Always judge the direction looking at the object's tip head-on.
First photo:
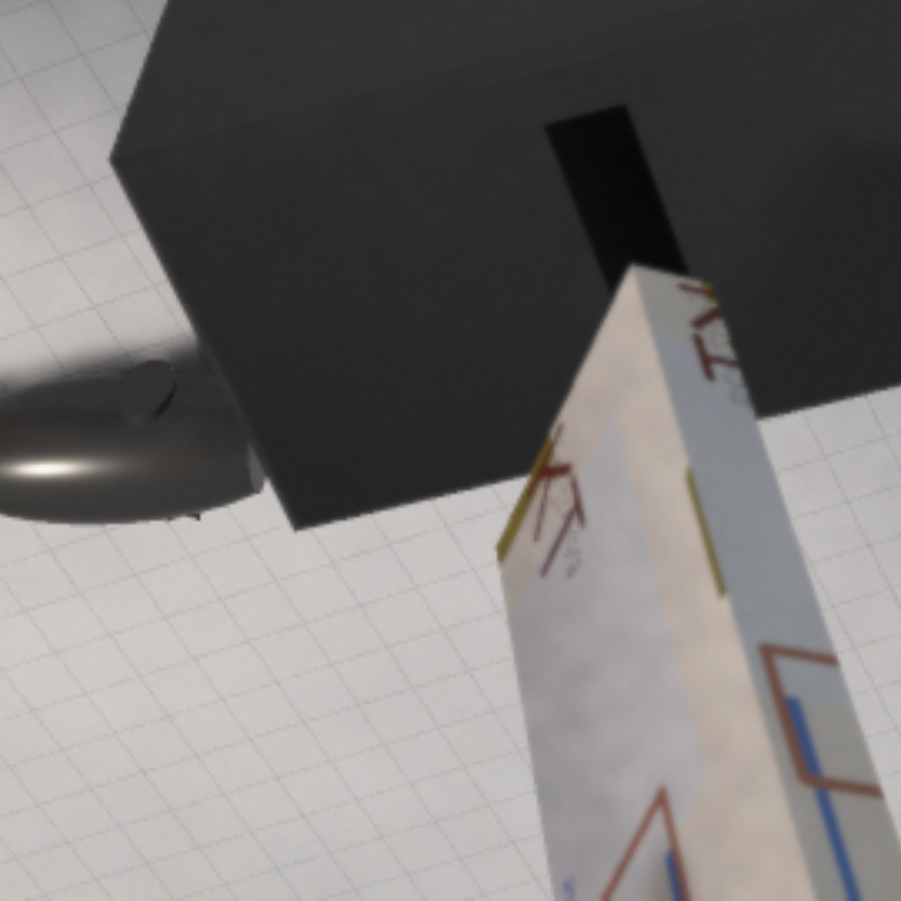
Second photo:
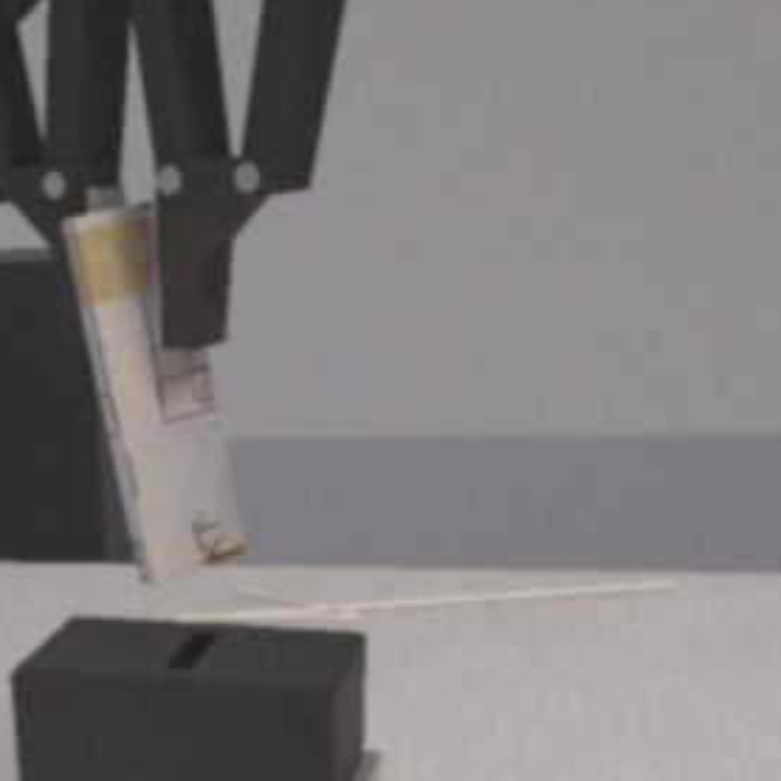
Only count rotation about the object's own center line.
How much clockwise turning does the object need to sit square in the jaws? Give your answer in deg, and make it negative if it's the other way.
27
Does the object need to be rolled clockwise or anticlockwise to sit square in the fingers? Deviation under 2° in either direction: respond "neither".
clockwise
